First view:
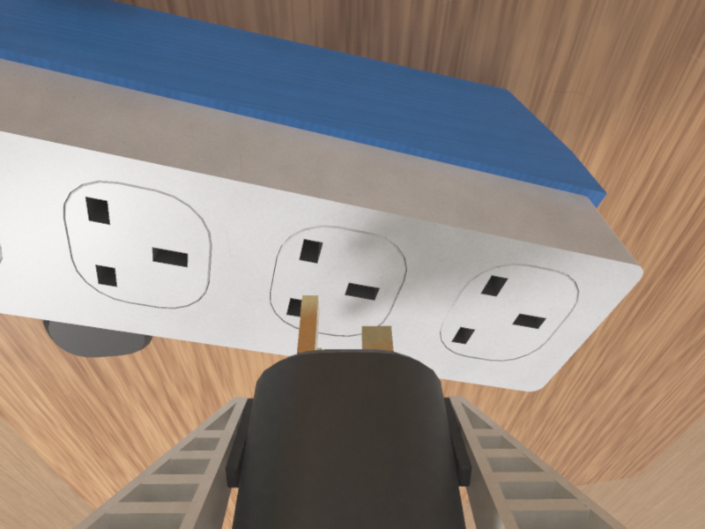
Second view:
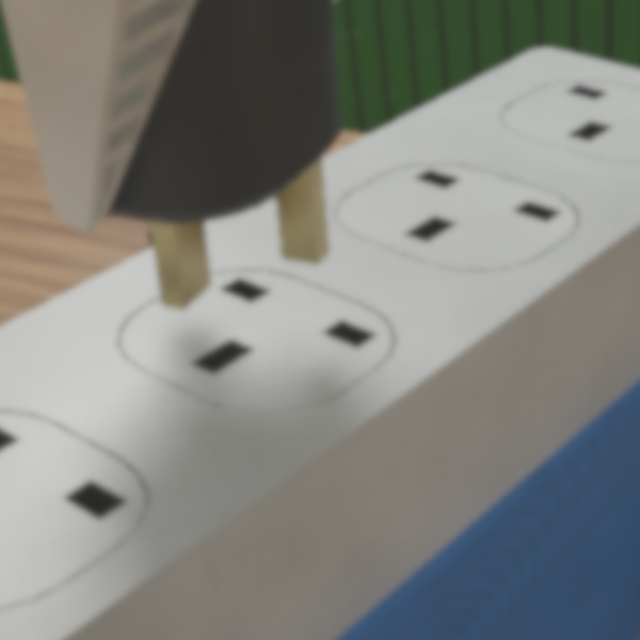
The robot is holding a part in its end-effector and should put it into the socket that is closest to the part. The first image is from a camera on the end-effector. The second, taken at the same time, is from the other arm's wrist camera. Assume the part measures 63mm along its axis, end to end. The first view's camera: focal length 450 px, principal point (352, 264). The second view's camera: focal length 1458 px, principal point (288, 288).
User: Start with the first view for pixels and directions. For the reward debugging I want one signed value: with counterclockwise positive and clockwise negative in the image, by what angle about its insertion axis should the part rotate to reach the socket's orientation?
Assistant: -14°
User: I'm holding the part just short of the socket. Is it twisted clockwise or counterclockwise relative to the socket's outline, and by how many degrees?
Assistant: Counterclockwise, 14 degrees.
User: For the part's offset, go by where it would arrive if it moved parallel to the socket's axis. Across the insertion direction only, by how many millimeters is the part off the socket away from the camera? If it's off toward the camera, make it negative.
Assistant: +5.0 mm
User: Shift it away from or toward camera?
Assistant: Toward
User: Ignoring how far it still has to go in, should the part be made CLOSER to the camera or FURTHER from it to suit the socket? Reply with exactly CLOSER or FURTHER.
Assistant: CLOSER
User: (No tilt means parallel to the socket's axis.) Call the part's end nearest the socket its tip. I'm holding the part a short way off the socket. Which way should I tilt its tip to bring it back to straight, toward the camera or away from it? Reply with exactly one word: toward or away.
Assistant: away
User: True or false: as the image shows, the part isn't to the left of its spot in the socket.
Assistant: True
